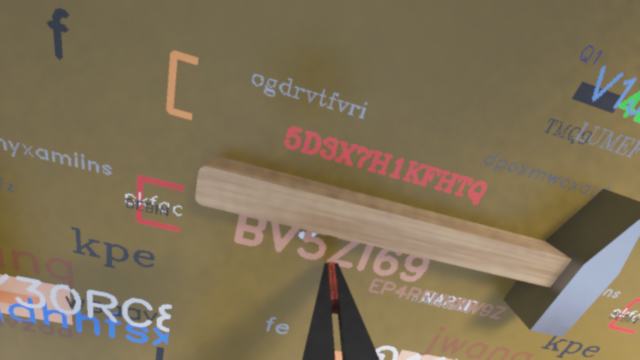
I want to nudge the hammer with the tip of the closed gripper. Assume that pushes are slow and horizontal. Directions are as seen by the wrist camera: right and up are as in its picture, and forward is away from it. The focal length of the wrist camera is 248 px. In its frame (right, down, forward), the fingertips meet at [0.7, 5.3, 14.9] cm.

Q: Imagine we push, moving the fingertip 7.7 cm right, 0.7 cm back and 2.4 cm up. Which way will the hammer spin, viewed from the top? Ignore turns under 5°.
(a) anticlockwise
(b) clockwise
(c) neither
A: b

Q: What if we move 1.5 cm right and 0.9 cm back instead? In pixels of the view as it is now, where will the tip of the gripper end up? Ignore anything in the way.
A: [358, 275]
